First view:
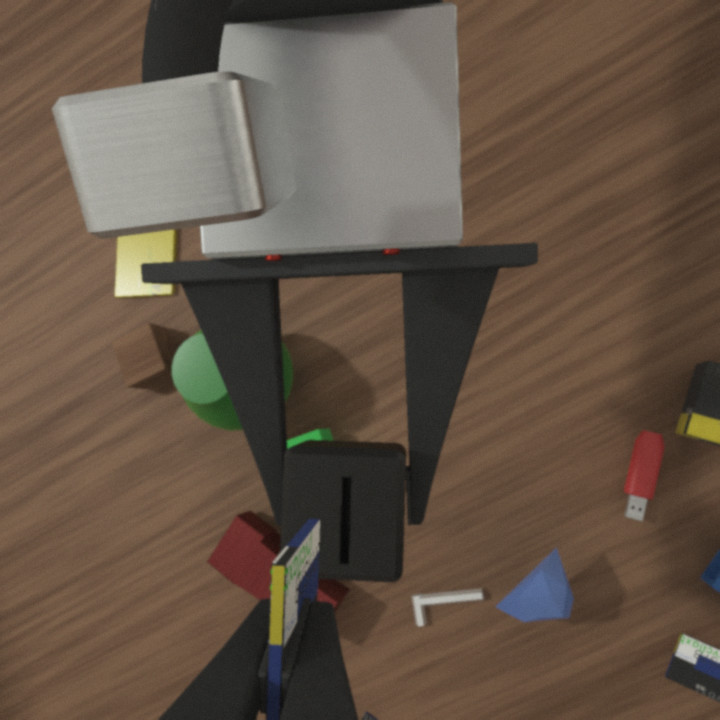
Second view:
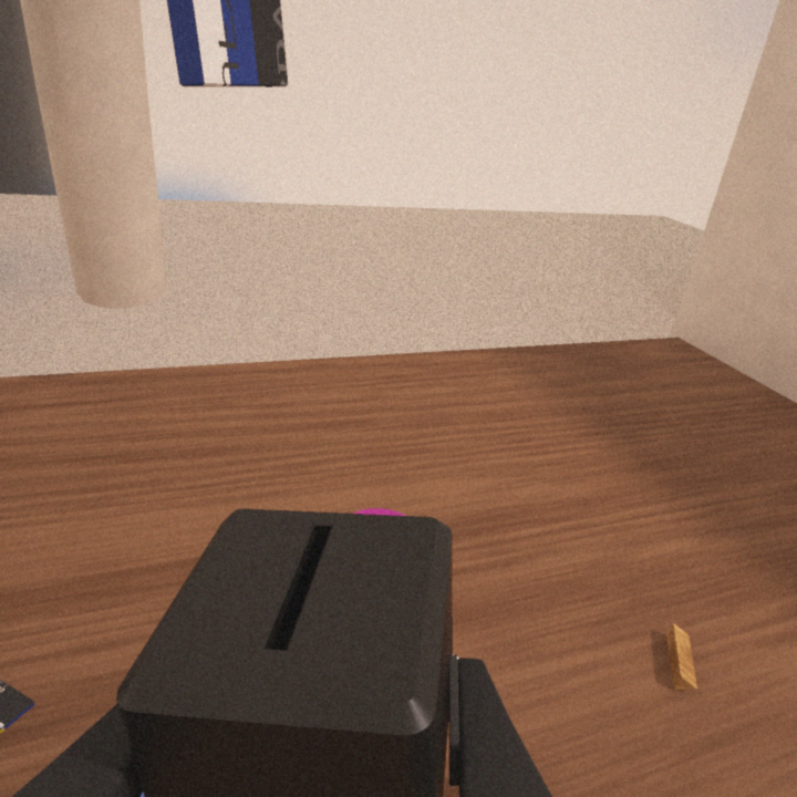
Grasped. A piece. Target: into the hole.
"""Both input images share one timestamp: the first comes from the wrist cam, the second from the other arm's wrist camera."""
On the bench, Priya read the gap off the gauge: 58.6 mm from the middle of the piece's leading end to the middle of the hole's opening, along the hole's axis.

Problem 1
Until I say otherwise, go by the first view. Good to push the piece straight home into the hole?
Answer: Yes. It's lined up and straight, so guide it straight in.

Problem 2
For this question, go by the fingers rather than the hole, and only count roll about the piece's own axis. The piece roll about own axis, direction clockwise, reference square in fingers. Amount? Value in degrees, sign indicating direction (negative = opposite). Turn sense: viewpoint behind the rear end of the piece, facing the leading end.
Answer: 0

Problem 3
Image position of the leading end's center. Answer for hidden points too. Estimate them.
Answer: (312, 582)

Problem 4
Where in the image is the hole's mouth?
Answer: (345, 520)

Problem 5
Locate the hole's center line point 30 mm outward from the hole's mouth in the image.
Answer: (331, 546)

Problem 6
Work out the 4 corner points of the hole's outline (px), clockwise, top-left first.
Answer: (342, 477), (351, 477), (348, 564), (339, 563)

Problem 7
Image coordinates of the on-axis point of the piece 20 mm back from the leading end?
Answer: (292, 621)

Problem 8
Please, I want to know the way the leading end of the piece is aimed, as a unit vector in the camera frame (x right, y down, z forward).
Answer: [0.08, 0.06, 0.99]

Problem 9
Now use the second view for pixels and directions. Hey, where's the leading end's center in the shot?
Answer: (243, 86)

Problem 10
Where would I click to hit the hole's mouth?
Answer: (301, 577)

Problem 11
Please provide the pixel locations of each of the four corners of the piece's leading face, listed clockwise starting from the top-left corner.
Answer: (179, 86), (205, 85), (288, 86), (270, 87)

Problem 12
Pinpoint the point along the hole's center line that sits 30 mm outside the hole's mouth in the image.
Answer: (276, 365)

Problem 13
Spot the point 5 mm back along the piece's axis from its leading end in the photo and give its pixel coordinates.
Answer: (236, 26)

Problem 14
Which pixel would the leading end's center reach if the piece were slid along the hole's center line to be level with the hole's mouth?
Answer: (301, 577)

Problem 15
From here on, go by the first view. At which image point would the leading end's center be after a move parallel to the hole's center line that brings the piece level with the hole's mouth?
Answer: (345, 520)
